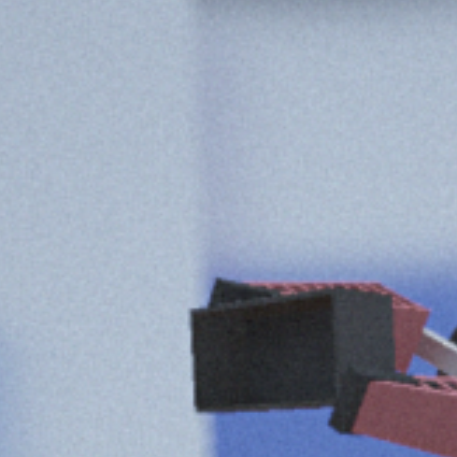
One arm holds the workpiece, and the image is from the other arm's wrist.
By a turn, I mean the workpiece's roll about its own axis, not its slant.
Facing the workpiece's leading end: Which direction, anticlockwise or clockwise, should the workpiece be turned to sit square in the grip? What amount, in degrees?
clockwise, 28°
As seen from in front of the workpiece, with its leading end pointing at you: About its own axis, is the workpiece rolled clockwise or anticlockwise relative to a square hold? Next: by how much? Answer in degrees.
anticlockwise, 28°
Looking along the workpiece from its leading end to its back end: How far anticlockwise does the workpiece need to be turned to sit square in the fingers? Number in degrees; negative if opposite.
-28
